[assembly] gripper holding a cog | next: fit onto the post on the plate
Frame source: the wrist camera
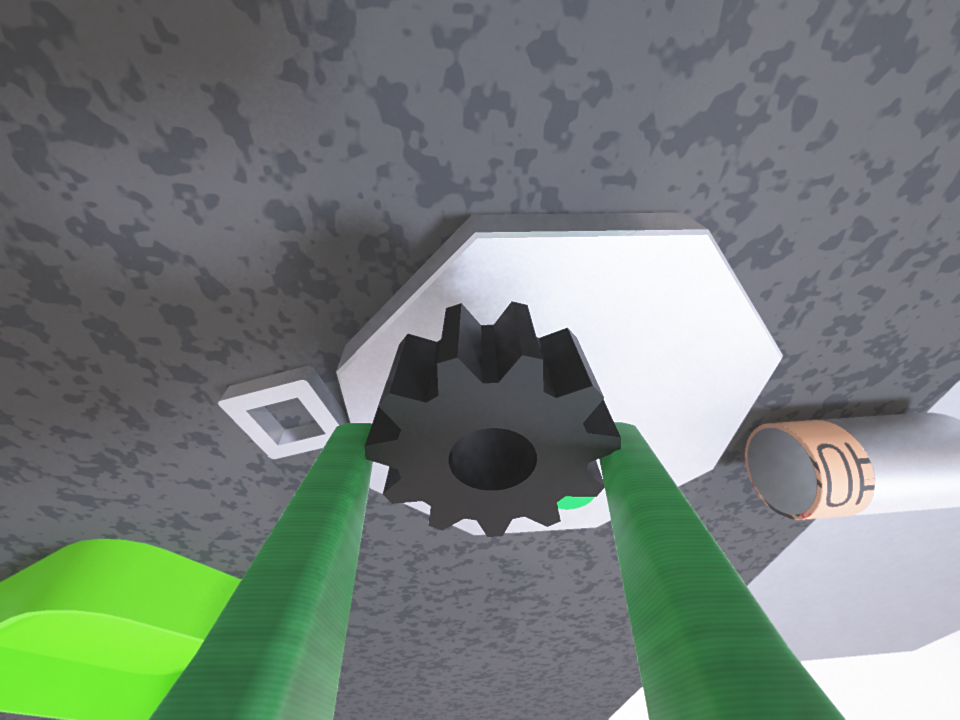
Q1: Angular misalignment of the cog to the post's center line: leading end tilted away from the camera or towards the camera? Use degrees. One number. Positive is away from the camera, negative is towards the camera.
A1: 6
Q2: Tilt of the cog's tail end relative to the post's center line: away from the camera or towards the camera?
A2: towards
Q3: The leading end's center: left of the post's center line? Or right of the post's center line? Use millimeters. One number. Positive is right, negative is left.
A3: -11.3
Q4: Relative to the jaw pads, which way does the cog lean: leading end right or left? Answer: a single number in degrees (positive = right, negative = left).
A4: 0
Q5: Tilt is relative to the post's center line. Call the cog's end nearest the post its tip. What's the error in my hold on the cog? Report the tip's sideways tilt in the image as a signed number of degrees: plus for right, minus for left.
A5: 2°
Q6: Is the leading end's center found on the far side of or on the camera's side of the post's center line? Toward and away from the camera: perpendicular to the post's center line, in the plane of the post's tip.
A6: camera's side
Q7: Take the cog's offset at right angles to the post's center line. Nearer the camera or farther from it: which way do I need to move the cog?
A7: Farther from it.
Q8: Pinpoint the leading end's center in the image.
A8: [489, 393]
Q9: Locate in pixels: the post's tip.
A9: [573, 497]
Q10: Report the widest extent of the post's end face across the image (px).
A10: 47 px
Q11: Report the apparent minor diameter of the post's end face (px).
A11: 25 px
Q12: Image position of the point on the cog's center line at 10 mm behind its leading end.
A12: [491, 435]
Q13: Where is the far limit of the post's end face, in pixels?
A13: [575, 509]
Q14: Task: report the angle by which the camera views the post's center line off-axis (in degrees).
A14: 60°
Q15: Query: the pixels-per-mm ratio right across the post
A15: 4.2
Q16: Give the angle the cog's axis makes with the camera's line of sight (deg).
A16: 37°
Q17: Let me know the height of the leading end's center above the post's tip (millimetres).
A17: 4.0 mm
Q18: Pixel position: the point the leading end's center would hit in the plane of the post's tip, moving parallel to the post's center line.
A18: [487, 378]
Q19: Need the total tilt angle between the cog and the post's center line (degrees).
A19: 7°
